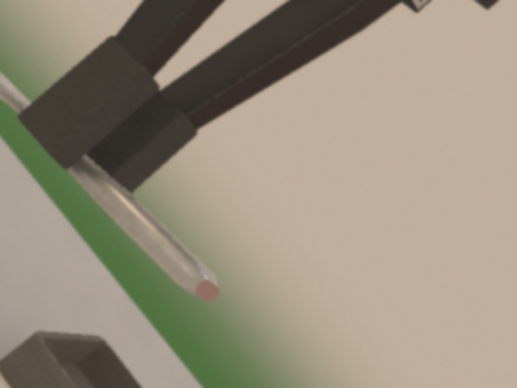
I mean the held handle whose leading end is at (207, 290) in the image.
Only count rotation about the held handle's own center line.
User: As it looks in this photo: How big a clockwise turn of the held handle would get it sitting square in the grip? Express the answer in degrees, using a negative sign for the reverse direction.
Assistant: 5
